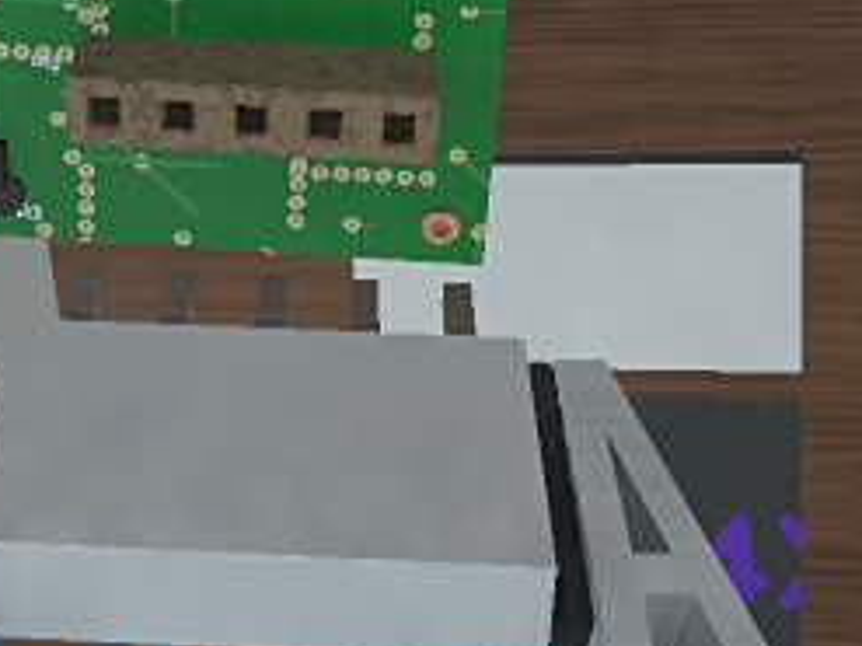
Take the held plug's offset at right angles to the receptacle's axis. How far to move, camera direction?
3.3 mm away from the camera.
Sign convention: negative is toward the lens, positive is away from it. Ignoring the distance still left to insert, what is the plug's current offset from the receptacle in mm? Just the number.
-3.3
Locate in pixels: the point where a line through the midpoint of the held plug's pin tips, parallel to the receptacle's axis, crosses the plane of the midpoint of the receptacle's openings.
[288, 98]
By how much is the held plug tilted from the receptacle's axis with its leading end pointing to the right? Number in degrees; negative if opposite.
-1
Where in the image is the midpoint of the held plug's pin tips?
[272, 287]
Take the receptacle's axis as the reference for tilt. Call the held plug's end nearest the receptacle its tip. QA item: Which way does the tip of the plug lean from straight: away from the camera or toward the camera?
The tip leans 5° toward the camera.
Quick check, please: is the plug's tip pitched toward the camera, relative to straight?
Yes
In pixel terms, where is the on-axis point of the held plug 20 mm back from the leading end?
[261, 451]
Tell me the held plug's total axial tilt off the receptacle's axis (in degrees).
5
